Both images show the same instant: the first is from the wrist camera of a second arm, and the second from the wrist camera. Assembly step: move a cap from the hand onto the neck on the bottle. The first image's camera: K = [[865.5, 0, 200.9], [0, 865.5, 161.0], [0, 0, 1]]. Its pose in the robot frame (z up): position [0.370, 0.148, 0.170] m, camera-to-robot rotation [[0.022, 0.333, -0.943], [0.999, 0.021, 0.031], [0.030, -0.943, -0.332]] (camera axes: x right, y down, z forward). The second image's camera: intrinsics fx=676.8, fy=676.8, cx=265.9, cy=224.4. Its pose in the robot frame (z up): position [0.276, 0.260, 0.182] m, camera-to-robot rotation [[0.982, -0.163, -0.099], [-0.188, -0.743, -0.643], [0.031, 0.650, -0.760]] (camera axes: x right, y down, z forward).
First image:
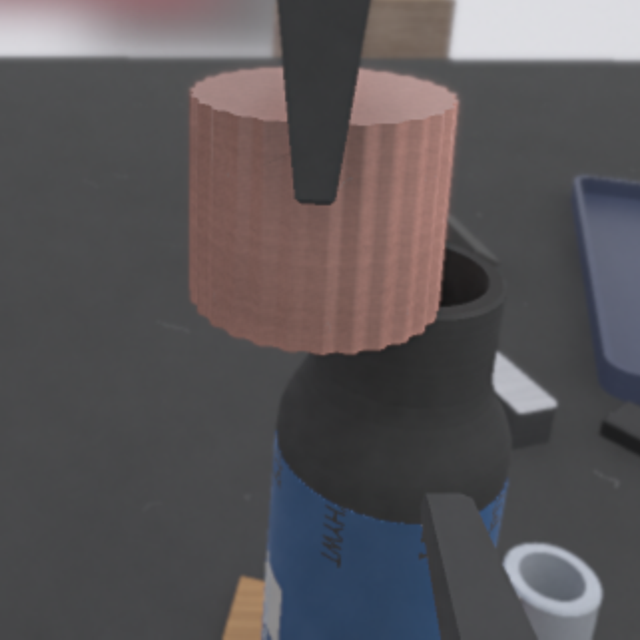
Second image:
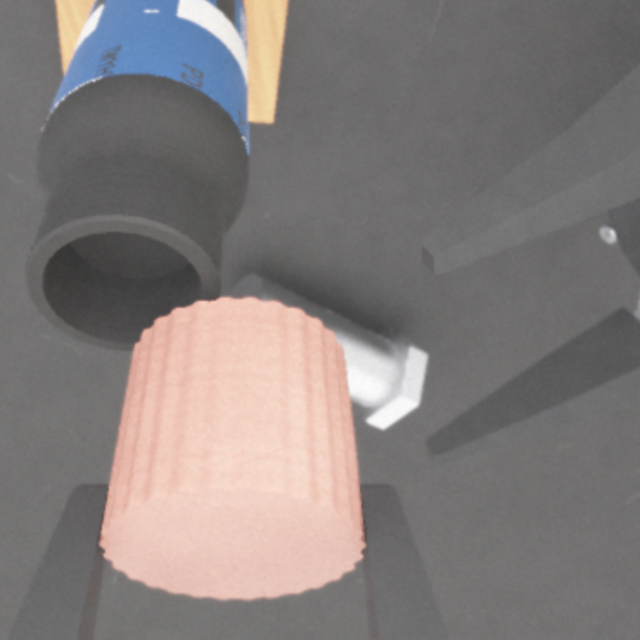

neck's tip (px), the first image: (410, 270)
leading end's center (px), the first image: (311, 291)
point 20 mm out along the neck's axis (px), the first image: (424, 155)
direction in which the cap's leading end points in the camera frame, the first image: [-0.01, 0.95, 0.30]
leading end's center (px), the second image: (239, 368)
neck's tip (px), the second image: (123, 291)
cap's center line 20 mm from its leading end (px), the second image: (235, 480)
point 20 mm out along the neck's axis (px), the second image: (104, 398)
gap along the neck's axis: 3 mm
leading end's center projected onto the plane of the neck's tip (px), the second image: (239, 352)
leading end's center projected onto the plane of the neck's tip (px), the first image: (310, 312)

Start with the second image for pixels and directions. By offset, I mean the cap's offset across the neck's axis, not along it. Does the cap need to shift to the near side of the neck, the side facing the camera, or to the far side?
near

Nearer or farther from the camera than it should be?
farther

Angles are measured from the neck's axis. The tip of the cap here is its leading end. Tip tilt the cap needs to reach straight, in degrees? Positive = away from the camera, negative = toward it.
+1.9°

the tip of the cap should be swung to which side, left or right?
left
